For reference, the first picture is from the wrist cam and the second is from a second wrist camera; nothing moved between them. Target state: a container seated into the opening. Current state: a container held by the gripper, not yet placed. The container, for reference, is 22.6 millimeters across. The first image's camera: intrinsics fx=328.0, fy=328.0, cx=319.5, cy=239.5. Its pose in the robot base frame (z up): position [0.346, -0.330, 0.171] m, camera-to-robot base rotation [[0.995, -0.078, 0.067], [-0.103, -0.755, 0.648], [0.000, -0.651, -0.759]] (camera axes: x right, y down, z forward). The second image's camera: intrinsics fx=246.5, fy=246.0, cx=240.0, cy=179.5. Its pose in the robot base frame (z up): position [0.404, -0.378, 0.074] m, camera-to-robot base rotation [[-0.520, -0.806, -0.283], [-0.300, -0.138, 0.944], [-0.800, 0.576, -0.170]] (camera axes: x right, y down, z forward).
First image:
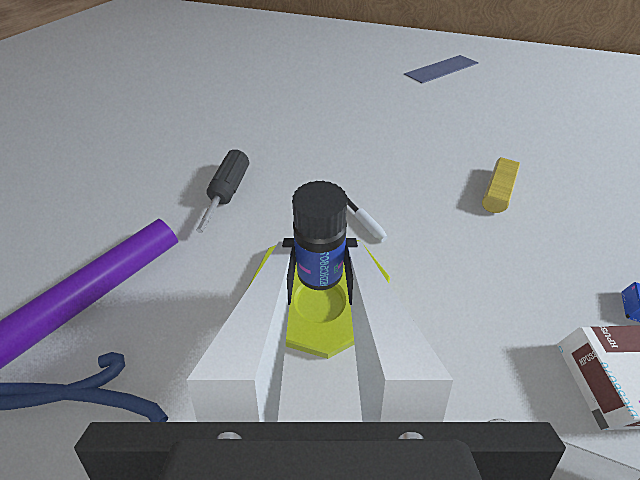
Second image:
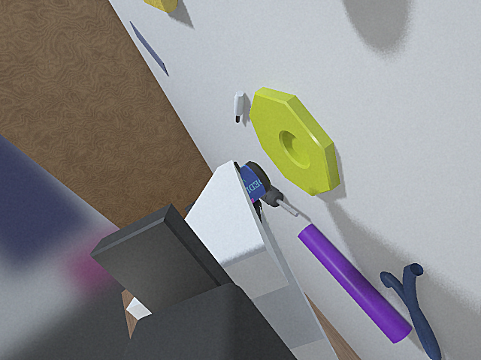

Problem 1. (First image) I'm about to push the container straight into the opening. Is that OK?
Yes. It's lined up and straight, so push it straight in.
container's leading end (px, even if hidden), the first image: (320, 273)
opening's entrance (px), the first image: (320, 299)
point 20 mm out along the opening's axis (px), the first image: (320, 279)
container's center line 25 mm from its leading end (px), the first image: (319, 240)
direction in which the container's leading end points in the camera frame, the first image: [0.00, 0.65, 0.76]
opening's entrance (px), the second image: (293, 150)
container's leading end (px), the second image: (261, 174)
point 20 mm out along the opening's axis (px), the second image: (269, 167)
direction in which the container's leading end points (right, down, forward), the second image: [0.80, -0.58, 0.17]
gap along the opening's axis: 27 mm
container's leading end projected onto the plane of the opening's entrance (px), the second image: (294, 150)
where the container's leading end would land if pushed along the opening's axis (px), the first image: (320, 300)
